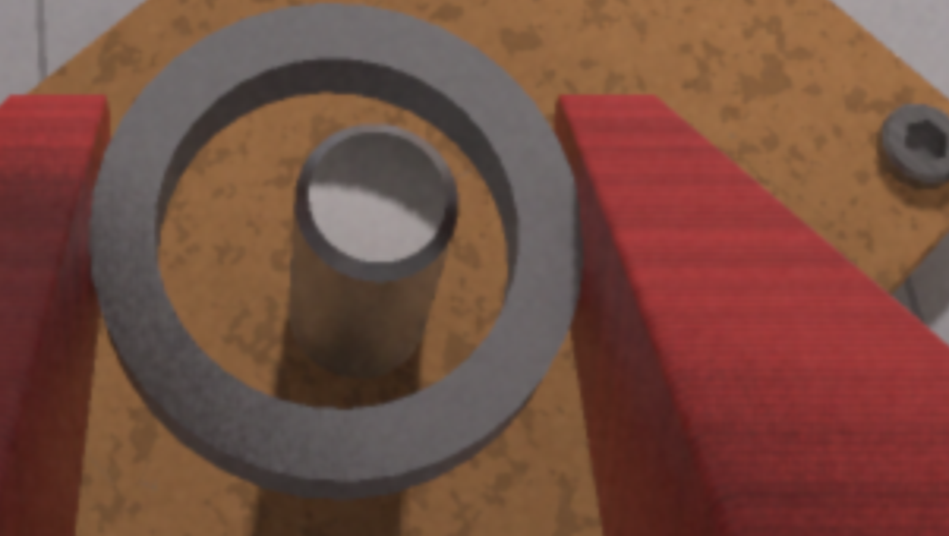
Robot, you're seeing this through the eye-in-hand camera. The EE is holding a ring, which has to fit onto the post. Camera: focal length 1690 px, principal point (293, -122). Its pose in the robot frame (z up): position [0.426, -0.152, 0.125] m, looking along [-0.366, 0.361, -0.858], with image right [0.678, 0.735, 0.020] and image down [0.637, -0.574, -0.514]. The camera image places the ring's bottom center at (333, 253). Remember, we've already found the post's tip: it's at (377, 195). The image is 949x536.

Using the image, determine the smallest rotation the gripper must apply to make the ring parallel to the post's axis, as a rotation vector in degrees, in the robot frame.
[0, 0, 0]

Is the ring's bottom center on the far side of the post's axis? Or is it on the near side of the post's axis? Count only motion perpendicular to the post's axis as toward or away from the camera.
Near side

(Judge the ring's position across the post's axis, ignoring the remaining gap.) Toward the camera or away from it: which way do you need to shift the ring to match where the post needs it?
Away

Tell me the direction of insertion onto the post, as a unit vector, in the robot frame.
[0.00, 0.00, -1.00]

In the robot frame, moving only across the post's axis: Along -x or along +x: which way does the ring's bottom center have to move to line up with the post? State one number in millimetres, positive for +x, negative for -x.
-0.9

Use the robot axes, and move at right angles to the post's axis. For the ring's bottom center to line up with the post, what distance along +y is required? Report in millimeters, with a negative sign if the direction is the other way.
4.5

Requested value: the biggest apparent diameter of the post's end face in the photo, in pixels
137 px

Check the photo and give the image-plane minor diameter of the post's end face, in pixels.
129 px

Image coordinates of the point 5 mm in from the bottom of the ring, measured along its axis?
(336, 224)

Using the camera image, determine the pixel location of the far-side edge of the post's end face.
(386, 132)

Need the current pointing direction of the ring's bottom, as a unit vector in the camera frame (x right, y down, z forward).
[-0.02, 0.52, 0.86]

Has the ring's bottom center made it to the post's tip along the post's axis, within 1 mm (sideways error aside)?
Yes

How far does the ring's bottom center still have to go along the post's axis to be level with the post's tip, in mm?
0.2 mm

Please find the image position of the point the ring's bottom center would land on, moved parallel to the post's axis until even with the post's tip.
(333, 254)
